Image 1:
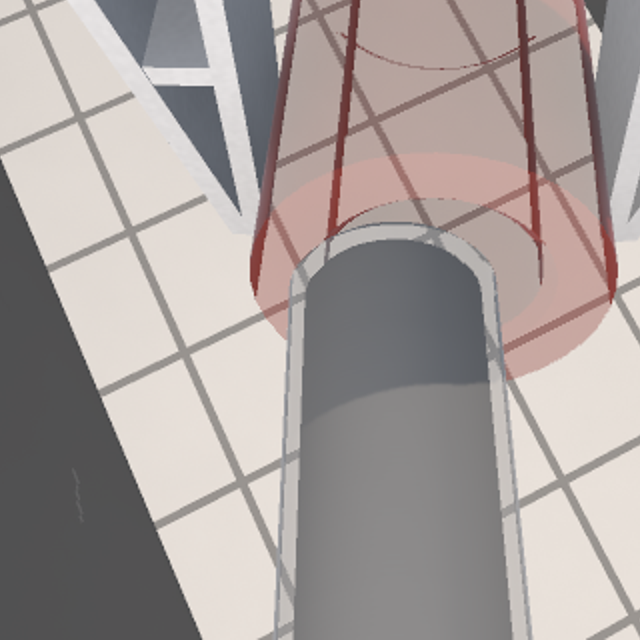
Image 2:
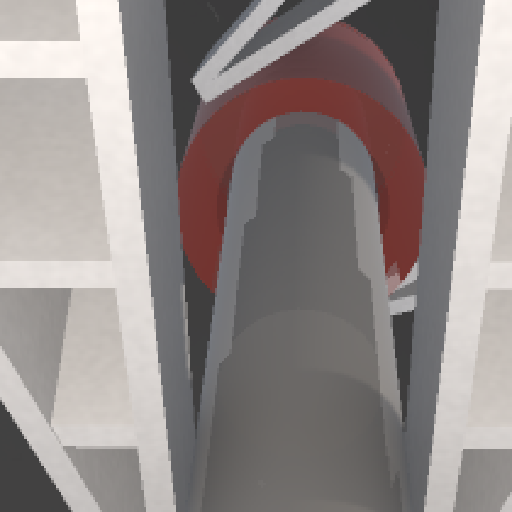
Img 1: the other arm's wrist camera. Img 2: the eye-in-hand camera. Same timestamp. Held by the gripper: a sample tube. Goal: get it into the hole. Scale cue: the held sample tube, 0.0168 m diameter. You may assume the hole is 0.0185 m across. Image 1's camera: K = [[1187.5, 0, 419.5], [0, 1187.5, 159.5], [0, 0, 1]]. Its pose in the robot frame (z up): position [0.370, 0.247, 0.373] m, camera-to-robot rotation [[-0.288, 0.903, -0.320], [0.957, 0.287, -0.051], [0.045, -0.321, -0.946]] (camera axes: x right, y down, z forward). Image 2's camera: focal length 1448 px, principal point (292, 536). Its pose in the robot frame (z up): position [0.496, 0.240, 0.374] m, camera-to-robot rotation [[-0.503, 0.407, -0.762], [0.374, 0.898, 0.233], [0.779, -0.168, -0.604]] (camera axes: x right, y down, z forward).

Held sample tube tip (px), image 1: (392, 281)
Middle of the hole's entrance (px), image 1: (433, 283)
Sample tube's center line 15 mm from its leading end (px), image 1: (397, 445)
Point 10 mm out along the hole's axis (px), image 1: (431, 383)
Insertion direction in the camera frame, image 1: [0.02, -0.70, 0.71]
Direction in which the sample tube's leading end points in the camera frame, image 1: [-0.04, -0.73, 0.68]
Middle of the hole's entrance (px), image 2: (302, 209)
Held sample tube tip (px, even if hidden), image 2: (303, 180)
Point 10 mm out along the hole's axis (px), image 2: (302, 233)
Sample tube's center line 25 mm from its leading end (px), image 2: (302, 259)
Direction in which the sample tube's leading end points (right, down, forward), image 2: [0.01, -0.54, 0.84]
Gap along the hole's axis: 2 mm
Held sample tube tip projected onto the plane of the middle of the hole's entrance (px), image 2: (303, 176)
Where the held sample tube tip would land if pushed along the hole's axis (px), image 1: (393, 266)

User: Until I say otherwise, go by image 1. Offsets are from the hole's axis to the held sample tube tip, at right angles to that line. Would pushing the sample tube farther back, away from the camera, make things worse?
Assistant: No

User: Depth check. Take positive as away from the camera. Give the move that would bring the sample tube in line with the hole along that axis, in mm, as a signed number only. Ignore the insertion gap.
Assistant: +2

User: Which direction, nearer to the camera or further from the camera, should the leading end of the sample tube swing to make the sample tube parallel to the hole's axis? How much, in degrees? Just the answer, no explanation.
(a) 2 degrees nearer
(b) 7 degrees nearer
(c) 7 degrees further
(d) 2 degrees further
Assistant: d
